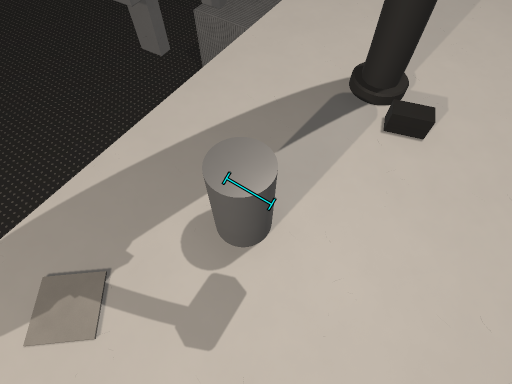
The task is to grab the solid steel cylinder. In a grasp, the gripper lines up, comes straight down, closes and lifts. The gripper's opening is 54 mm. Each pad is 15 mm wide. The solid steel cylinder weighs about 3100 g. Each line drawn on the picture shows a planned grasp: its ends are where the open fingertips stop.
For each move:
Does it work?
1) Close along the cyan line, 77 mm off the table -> No
